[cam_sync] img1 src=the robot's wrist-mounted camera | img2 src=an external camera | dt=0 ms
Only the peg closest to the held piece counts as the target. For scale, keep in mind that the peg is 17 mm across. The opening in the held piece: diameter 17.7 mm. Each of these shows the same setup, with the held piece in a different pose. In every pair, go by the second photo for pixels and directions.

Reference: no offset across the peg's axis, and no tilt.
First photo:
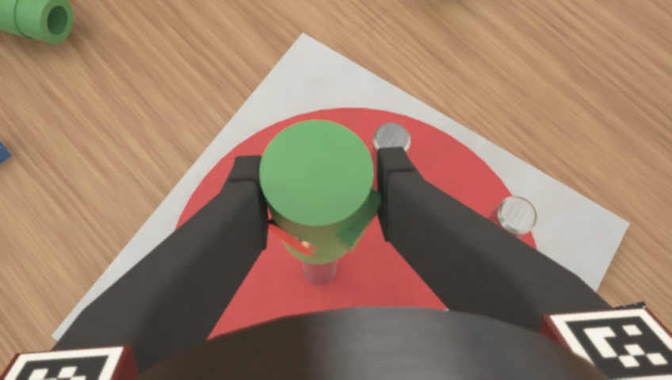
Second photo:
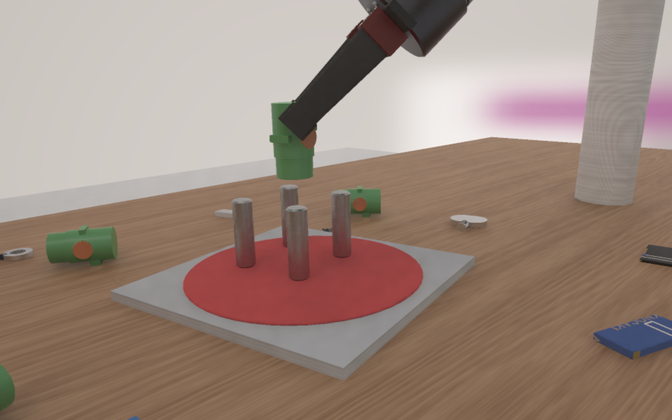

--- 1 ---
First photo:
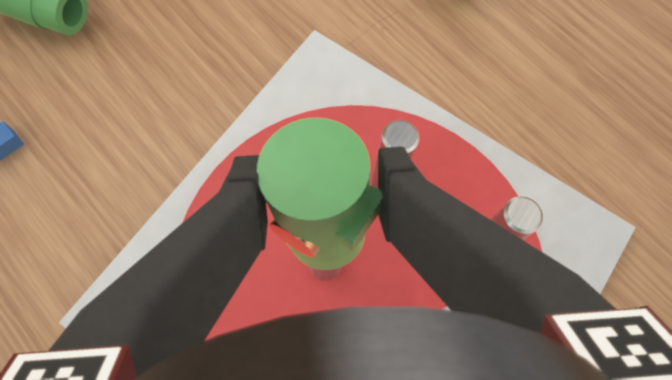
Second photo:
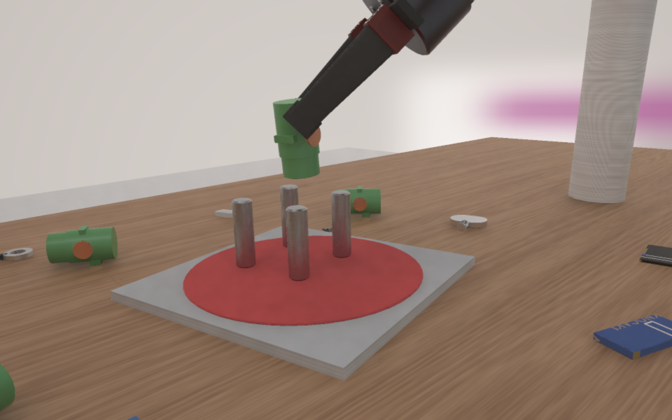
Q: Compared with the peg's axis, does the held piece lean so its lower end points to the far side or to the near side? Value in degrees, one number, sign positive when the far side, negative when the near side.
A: 4.0
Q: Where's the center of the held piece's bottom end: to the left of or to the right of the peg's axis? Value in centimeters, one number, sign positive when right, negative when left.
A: 0.5
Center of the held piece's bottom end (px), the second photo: (301, 174)
